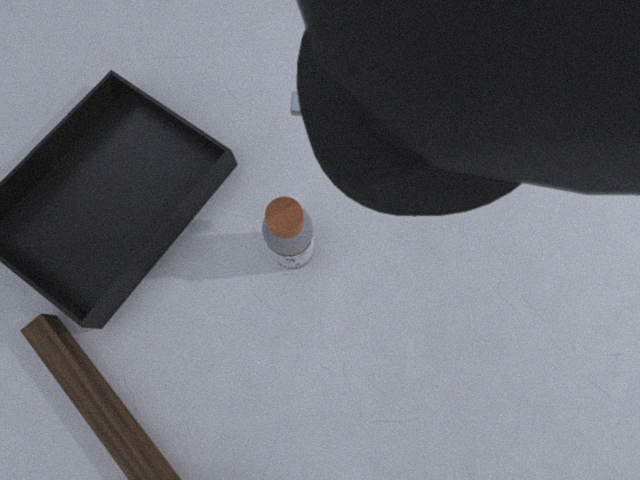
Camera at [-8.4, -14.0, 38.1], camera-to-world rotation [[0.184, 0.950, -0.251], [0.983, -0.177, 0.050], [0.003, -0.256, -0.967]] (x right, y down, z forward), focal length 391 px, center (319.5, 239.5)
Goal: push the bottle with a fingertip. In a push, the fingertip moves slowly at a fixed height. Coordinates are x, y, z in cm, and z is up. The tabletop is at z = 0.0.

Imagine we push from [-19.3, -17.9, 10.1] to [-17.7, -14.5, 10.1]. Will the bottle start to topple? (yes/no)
yes
